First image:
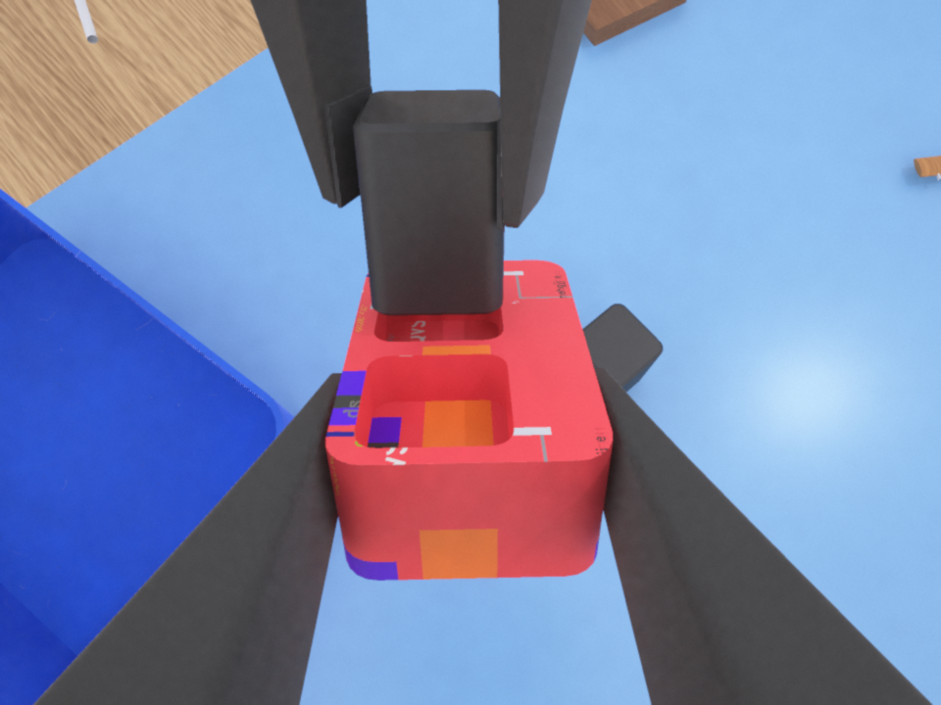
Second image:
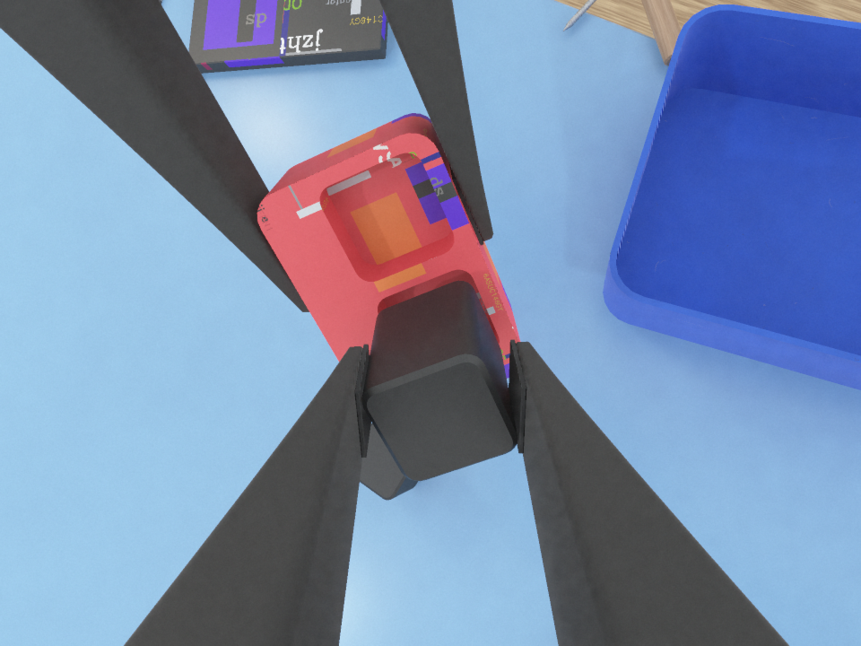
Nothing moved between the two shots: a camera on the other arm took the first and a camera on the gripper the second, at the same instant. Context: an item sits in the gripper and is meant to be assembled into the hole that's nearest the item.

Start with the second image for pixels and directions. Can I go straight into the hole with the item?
Yes. It's lined up and straight, so guide it straight in.

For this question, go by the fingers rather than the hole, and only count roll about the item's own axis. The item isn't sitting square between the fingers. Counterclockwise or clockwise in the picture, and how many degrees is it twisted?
Counterclockwise, 21.7°

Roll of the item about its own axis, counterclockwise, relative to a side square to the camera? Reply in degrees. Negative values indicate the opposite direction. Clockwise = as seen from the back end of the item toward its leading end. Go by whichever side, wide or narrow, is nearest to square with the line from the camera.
+22.4
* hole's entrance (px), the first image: (439, 307)
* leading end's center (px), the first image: (438, 286)
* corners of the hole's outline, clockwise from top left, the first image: (384, 280), (498, 278), (504, 339), (371, 342)
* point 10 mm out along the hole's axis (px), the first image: (438, 268)
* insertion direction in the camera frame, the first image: [0.01, 0.83, 0.56]
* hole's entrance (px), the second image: (439, 326)
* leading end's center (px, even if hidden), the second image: (439, 335)
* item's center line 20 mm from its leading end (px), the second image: (440, 376)
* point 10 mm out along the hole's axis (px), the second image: (439, 344)
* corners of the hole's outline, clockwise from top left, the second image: (371, 302), (467, 264), (503, 348), (414, 381)
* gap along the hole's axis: 5.4 mm
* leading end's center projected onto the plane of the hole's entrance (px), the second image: (439, 326)
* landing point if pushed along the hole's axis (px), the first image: (439, 307)
